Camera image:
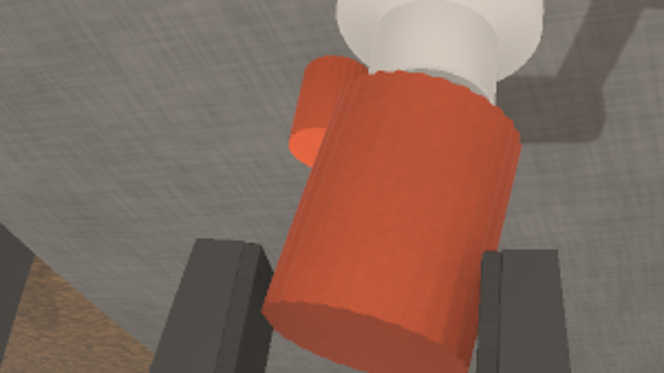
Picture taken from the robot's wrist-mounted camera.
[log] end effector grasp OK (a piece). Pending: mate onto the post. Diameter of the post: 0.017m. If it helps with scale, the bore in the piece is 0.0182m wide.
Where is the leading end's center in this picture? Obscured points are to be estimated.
(428, 127)
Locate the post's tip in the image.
(428, 109)
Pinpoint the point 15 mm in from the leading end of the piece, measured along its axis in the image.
(395, 235)
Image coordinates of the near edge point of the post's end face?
(433, 67)
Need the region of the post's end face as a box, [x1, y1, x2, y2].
[363, 67, 494, 147]
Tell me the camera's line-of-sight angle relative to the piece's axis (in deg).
60
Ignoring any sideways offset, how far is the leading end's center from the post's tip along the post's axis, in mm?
4.7 mm
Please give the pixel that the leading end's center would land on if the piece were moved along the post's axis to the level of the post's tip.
(431, 97)
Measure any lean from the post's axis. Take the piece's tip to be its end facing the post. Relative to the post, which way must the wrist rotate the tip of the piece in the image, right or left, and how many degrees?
Left, 10 degrees
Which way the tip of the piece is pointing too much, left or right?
It points too much to the right.
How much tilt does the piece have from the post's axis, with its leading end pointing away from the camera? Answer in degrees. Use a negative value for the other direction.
-6
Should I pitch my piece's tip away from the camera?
Yes.
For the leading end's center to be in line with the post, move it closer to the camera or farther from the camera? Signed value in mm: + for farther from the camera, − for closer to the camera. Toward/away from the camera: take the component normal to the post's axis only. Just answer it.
+2.6
